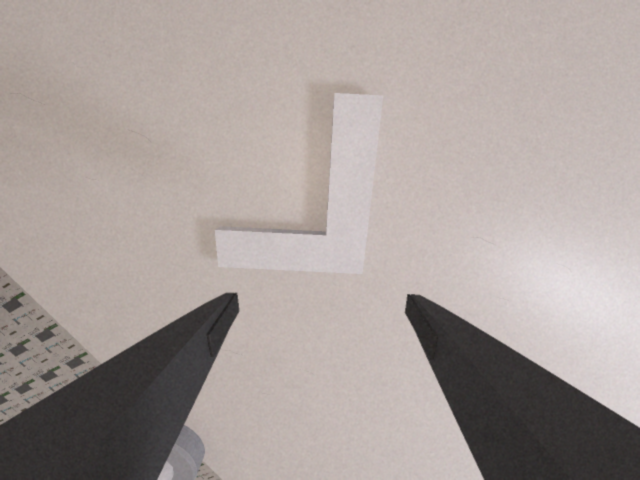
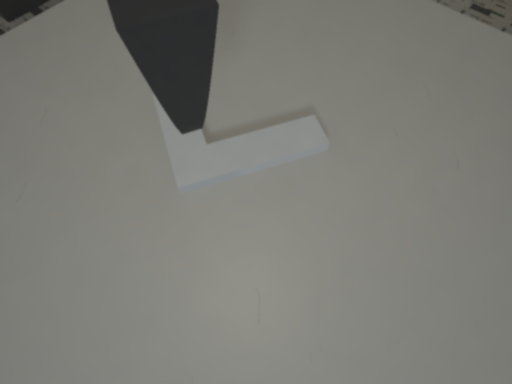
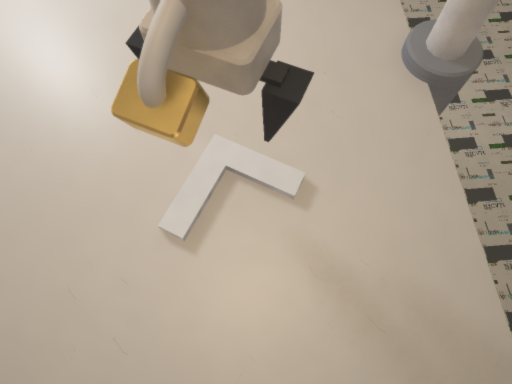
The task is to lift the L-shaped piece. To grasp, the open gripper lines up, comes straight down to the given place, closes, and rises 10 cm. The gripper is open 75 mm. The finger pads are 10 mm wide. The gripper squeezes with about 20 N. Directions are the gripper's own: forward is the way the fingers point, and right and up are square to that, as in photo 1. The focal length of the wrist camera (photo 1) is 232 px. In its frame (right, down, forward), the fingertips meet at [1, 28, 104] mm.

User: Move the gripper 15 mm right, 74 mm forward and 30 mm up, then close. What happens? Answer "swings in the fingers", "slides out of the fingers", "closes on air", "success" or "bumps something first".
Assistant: success

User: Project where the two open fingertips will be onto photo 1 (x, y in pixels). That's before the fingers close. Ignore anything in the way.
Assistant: [290, 207] and [395, 207]
